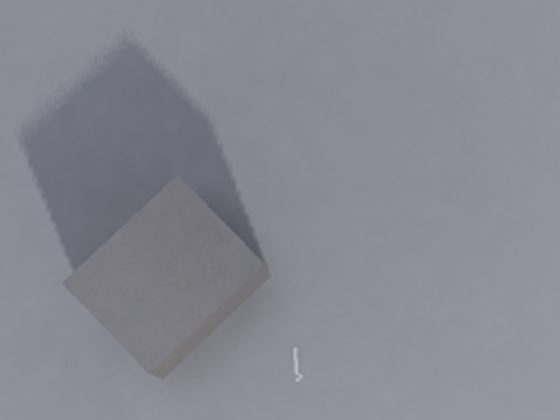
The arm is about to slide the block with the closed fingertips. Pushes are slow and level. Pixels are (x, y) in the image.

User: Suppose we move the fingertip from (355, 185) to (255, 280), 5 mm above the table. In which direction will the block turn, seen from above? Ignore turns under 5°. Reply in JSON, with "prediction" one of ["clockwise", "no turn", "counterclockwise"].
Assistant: {"prediction": "clockwise"}
